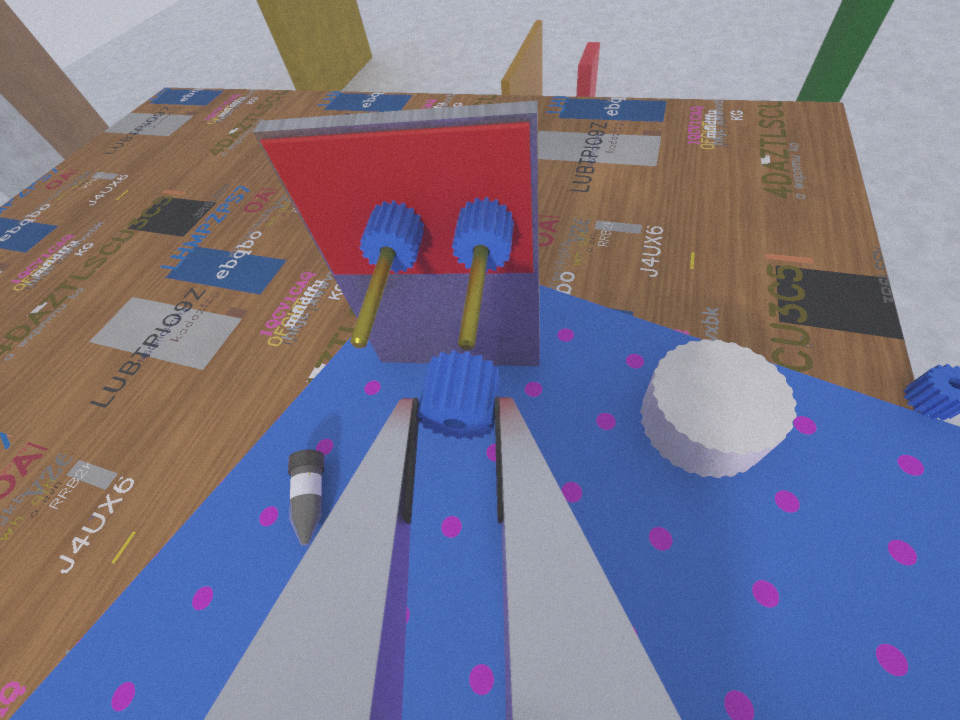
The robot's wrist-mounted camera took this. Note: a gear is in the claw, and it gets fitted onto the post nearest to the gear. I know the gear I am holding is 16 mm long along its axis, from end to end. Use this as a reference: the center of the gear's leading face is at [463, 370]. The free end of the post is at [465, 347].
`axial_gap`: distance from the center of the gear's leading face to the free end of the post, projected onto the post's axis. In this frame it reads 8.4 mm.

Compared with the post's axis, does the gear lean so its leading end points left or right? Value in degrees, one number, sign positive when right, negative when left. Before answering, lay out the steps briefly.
Leading end at [463, 370]
10 mm back along its center line: [458, 403]
If it were straight, that would be at [458, 403]
The difference has a component of 0.6 px left
At about 3.86 px/mm, that's 0.6 / 3.86 = 0.2 mm
Its back end leans asin(0.2 / 10) = 1° that way, so its leading end points right
Answer: +1
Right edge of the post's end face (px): [471, 348]
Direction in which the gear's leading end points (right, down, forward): [0.13, -0.84, 0.53]
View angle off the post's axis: 55°
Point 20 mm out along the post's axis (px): [456, 410]
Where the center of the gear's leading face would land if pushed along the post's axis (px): [467, 345]
